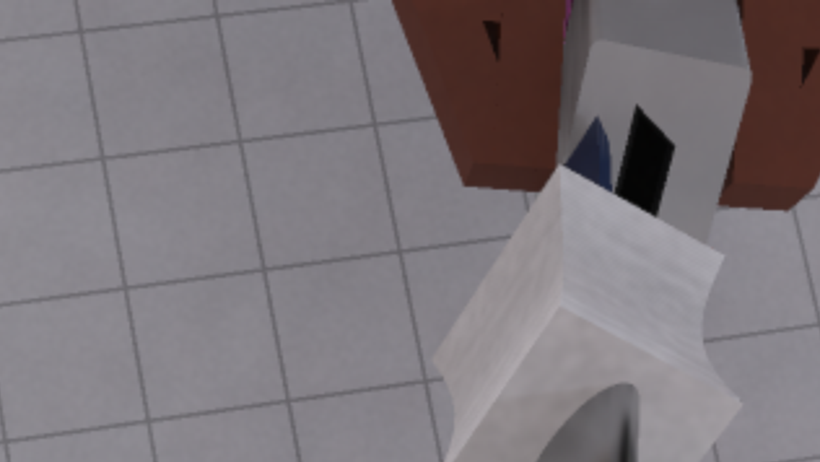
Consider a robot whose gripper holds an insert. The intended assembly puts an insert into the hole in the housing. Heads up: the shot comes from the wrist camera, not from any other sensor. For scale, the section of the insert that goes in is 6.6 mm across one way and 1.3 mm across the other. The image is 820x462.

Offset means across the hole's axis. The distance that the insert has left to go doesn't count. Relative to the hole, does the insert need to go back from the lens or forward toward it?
Back from the lens, 1.3 mm.
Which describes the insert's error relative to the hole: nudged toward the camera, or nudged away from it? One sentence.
It's nudged toward the camera.
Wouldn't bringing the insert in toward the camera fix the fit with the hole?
No
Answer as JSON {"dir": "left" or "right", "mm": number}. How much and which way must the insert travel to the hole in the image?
{"dir": "right", "mm": 3.2}
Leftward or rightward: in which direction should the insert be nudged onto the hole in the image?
Rightward
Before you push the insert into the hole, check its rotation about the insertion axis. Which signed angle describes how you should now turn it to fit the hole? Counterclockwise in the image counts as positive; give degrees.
+19°
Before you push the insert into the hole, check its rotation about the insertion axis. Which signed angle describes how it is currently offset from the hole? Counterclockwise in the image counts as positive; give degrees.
-19°
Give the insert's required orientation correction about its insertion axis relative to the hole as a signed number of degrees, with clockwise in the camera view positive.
-19°
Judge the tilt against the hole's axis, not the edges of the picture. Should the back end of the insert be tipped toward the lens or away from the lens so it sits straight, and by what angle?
Toward the lens, 2°
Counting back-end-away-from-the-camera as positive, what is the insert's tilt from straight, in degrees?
2 degrees
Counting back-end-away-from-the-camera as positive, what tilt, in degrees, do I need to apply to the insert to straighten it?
-2 degrees
